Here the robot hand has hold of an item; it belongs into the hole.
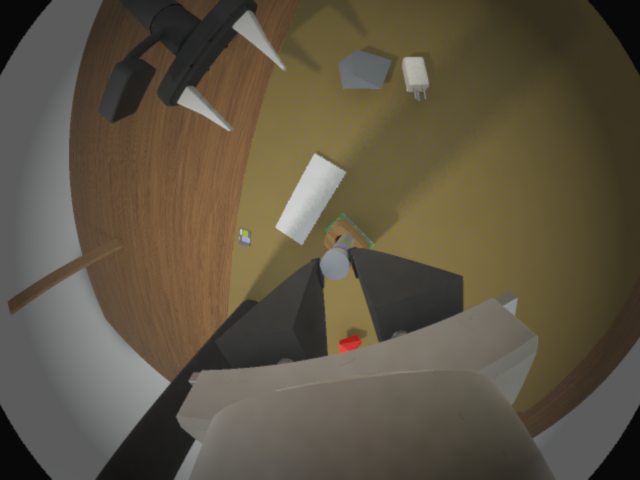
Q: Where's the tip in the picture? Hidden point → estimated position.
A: (346, 240)
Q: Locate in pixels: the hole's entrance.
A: (341, 242)
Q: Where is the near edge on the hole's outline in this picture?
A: (343, 235)
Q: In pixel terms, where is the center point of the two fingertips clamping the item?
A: (335, 260)
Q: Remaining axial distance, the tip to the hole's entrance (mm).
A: Hard to tell at this size: roughly 0 to 20 mm. A closer look would settle it.
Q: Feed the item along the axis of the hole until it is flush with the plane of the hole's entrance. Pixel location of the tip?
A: (347, 237)
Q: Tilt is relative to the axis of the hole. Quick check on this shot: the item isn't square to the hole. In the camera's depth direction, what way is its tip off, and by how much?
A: Away from the camera, 6°
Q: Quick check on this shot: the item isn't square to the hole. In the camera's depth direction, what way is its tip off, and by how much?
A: Away from the camera, 6°
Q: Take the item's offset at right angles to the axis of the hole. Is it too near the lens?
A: Yes
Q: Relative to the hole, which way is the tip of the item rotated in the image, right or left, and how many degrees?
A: Right, 3 degrees
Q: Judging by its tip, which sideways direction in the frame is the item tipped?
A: Right
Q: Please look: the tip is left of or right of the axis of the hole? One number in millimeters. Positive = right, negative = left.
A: +5.4
